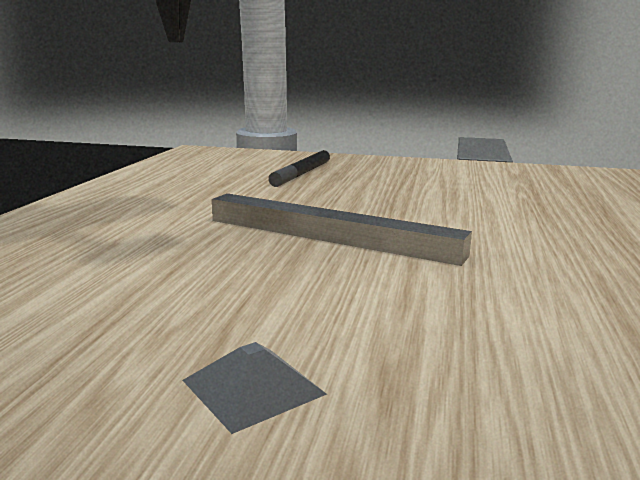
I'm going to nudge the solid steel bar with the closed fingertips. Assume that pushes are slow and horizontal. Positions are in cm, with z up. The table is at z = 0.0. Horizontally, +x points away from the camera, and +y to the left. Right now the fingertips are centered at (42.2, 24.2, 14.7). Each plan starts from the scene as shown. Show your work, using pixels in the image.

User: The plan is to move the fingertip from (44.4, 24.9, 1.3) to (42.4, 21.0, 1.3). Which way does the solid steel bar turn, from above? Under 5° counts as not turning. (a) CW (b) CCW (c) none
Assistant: Center of mass: (331, 225)
Path: (183, 198) to (222, 204)
The line of the push goes through the center of mass.
That leaves almost no lever to turn it.
Answer: c

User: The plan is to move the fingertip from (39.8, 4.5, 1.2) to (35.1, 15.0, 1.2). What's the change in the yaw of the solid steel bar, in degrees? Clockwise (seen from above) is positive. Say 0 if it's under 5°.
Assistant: Center of mass: (331, 225)
Path: (416, 215) to (287, 232)
Looking along the push, its line passes 1.0 cm left of the center of mass.
Pushing on the left turns it clockwise.
Answer: 24
